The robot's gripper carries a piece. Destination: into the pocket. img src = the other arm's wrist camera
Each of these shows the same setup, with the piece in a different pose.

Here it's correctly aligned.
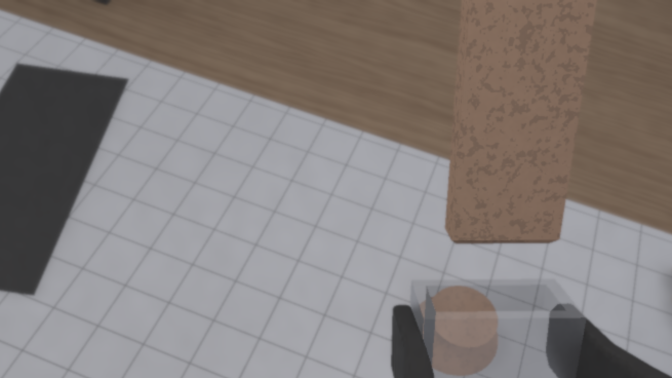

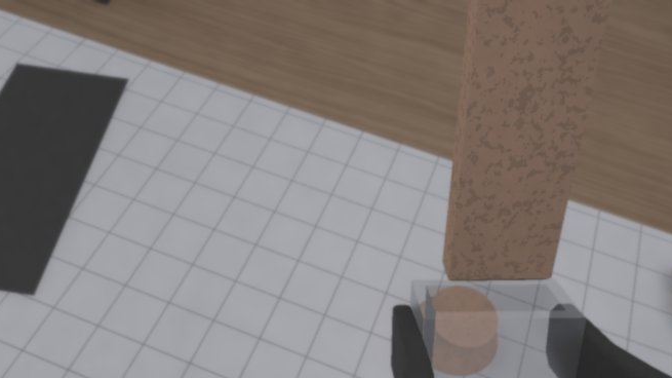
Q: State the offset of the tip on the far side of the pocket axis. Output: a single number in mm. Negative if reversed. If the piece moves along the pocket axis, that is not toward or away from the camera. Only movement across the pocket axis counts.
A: 2.0
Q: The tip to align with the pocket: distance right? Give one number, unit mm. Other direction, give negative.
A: 0.2
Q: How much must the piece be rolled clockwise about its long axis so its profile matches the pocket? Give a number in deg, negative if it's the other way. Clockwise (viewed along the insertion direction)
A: 0
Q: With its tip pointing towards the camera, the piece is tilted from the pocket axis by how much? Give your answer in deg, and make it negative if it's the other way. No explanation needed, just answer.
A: -8
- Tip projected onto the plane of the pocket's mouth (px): [492, 292]
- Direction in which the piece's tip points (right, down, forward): [0.01, 0.85, 0.52]

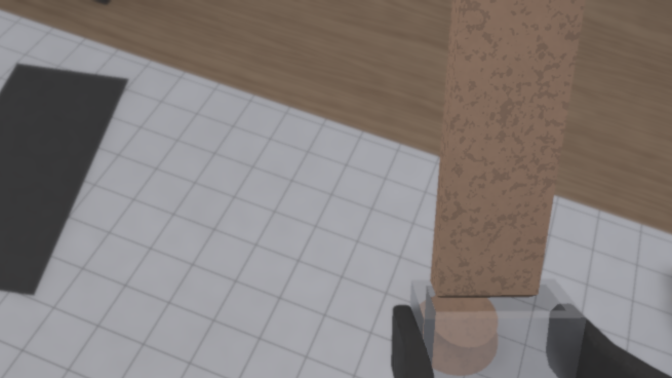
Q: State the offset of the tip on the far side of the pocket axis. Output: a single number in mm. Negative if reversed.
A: 0.9
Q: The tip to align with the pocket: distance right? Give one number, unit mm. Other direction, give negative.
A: 1.9
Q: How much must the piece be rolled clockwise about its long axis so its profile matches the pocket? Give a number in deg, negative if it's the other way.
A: 1
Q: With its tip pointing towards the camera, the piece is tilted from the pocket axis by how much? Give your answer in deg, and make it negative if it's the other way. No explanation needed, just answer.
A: -1
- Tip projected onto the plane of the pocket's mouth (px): [482, 293]
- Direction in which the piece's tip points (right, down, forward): [0.00, 0.91, 0.41]

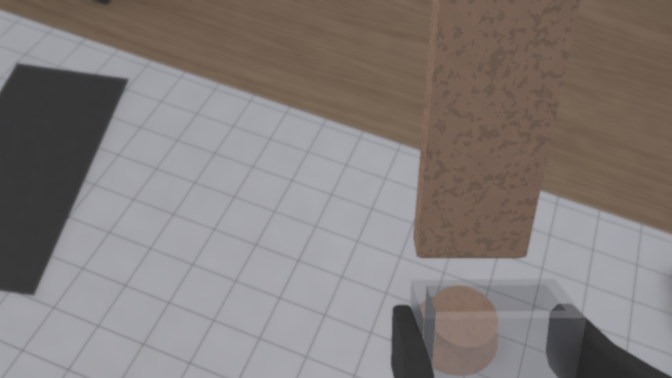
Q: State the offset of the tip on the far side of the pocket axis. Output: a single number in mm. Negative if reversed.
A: -2.9
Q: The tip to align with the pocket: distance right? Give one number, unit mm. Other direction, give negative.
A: 4.7
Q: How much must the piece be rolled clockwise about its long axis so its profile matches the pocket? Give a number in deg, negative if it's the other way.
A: -2
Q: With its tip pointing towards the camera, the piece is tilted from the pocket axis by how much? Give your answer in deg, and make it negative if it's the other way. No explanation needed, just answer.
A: -10
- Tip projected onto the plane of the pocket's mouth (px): [462, 302]
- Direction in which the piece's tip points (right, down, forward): [0.01, 0.83, 0.56]

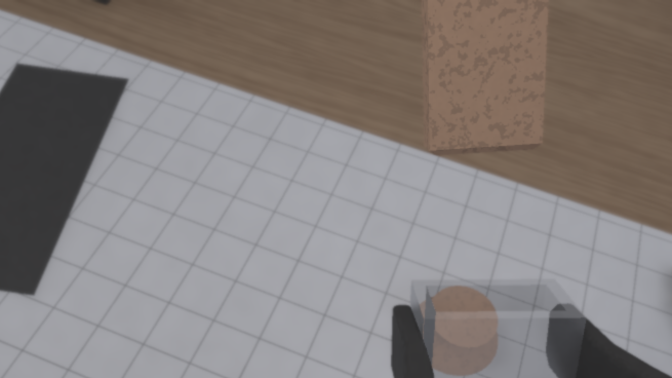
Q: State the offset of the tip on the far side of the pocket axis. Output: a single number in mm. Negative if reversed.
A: 1.1
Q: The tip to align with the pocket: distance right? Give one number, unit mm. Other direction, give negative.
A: 4.1
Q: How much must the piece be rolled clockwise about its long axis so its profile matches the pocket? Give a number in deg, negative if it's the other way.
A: 0
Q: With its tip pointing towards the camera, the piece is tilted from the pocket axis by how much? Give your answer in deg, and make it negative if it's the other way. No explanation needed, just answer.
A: 5
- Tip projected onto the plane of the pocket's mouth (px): [467, 291]
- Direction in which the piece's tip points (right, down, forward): [0.07, 0.95, 0.30]

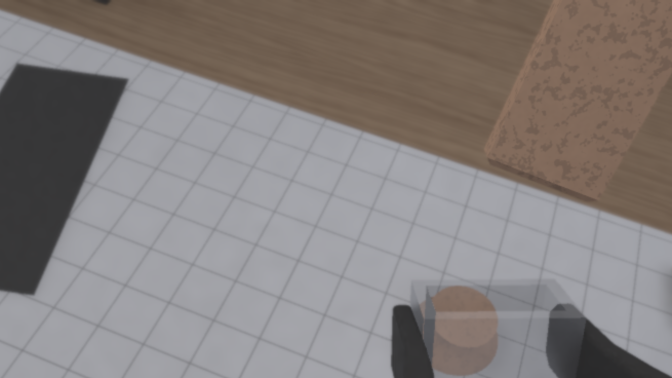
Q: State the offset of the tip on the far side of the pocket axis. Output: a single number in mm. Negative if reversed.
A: -3.4
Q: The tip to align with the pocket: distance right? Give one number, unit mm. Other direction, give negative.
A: -4.1
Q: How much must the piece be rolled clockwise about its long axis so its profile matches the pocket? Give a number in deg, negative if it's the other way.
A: -9
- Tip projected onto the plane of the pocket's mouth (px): [519, 310]
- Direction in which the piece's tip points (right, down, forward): [-0.33, 0.85, 0.41]

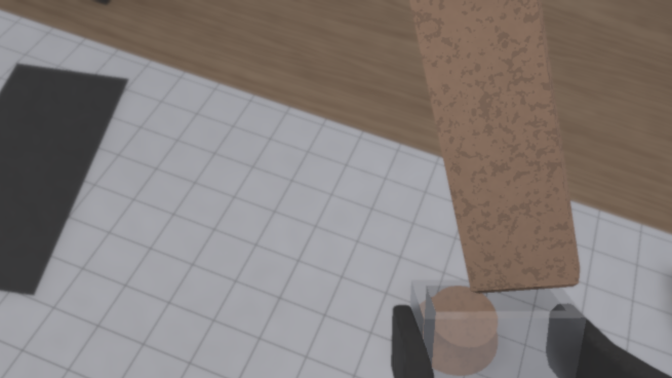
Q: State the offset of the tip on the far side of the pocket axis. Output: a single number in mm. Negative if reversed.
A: 1.6
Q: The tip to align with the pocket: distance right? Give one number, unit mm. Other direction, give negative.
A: -4.7
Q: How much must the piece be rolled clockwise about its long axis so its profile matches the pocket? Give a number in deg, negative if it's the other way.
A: -24
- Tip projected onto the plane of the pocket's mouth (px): [524, 297]
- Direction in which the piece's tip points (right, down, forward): [0.26, 0.91, 0.31]

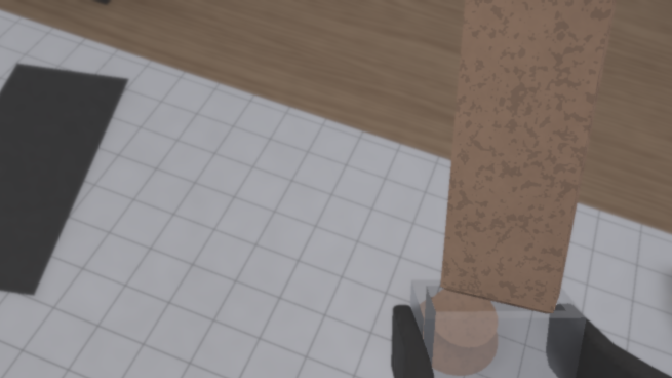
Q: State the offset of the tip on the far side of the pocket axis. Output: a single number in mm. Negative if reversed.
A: -7.1
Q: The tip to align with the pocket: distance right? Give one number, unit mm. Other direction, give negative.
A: -0.7
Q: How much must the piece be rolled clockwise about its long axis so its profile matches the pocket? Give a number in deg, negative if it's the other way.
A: -28
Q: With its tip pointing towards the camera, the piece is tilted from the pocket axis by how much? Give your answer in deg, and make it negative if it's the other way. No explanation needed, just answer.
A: -4
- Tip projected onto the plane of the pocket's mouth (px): [495, 318]
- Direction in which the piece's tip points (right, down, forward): [0.01, 0.89, 0.46]
